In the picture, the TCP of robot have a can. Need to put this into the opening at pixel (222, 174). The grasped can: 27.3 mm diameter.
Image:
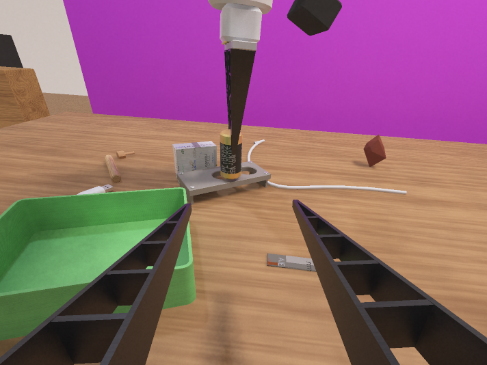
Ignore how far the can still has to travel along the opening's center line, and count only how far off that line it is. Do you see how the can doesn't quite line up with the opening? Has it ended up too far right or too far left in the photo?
It's ended up too far right.
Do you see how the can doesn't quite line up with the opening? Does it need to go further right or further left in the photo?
It needs to go further left.
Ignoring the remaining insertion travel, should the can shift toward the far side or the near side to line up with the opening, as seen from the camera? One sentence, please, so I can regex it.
It should shift toward the far side.
